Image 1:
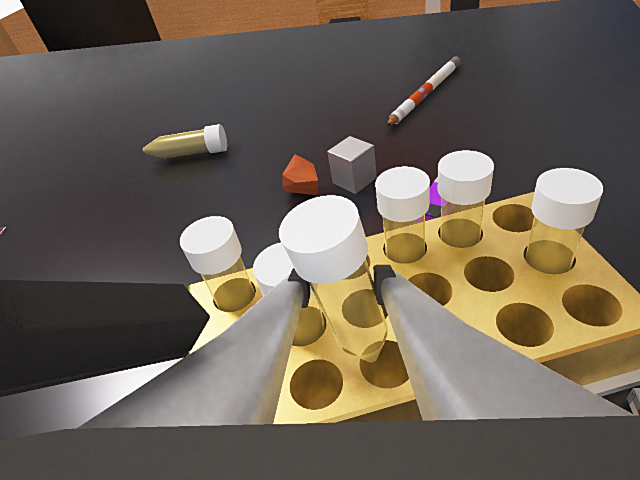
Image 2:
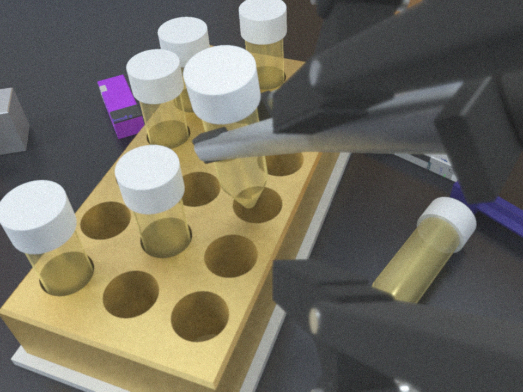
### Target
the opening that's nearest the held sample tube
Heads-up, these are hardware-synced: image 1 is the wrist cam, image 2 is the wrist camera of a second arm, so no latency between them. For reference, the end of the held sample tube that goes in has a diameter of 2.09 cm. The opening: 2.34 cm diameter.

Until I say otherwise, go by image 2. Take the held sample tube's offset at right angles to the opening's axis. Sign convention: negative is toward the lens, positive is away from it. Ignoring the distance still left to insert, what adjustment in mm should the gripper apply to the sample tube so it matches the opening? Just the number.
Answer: 4.8
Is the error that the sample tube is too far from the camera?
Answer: No
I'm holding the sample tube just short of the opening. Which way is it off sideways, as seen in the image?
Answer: Left.
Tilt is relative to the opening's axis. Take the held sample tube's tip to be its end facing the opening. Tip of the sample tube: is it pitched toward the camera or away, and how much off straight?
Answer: Away, 6°
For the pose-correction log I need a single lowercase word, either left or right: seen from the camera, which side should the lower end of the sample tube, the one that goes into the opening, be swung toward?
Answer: left
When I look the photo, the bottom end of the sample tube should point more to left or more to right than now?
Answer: left
